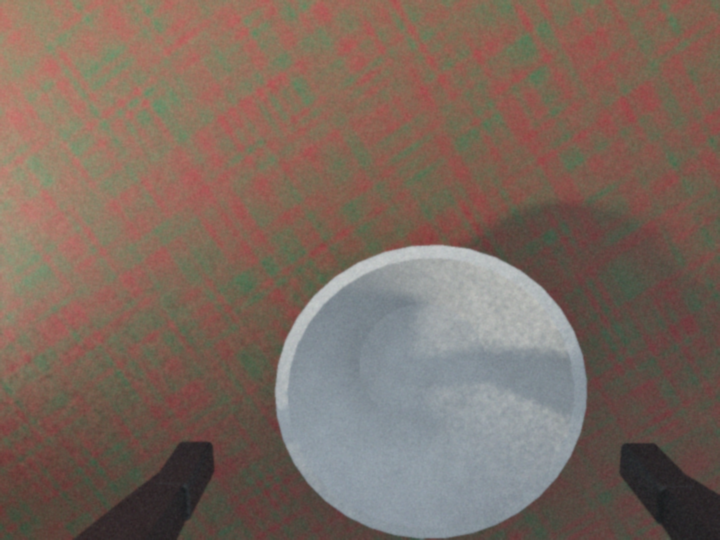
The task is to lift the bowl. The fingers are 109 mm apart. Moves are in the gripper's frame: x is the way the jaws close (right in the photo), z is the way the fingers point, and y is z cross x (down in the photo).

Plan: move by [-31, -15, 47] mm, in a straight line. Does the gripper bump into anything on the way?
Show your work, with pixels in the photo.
Path of the gripper's tip: [414, 458] to [316, 350]
Height above the table: 45 mm to -2 mm
After 16 mm, a finger hits the bowl at [578, 409].
Answer: Yes.
